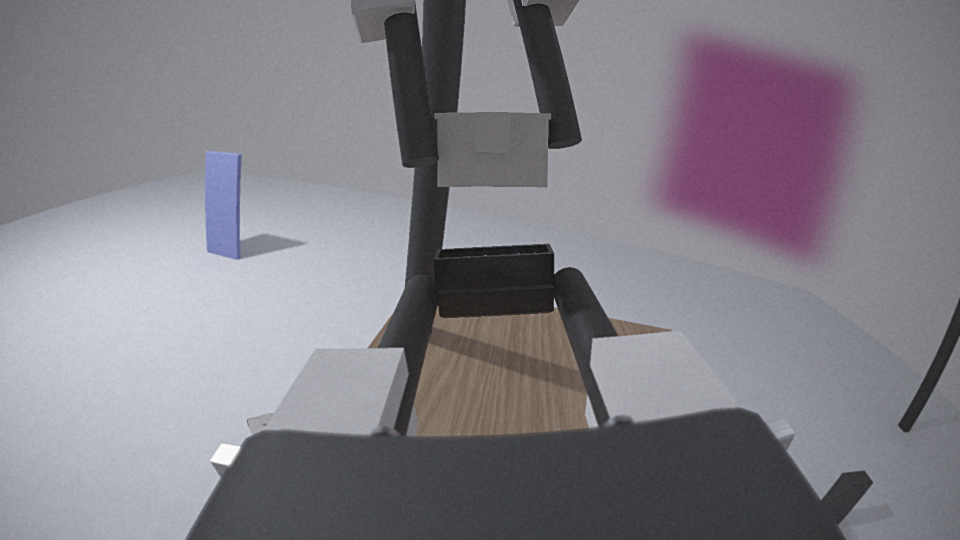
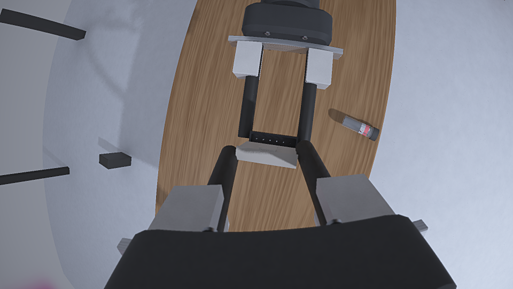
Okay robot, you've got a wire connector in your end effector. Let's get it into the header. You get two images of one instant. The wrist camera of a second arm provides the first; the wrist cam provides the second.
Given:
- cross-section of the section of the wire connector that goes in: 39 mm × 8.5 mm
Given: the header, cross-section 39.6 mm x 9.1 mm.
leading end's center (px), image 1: (492, 186)
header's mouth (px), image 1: (493, 251)
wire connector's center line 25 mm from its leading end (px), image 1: (492, 117)
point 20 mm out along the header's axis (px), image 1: (490, 196)
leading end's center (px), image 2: (270, 150)
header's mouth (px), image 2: (273, 141)
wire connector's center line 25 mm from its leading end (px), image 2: (266, 156)
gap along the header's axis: 22.8 mm
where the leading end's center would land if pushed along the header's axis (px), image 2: (271, 147)
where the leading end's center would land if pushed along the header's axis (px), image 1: (495, 246)

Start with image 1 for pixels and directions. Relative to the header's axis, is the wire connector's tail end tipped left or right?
right

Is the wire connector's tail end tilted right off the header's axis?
yes

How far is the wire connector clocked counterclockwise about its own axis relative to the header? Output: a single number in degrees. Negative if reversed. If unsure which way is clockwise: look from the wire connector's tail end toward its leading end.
0

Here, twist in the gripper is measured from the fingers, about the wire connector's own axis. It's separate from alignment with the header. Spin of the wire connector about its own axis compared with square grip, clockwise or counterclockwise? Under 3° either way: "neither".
clockwise

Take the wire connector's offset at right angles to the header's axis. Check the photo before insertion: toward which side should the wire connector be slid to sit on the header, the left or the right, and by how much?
The left, 0.8 mm

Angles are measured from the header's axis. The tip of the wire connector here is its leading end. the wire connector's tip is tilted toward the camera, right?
yes

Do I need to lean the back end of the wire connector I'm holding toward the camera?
Yes.

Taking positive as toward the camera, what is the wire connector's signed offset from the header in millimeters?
-5.8 mm
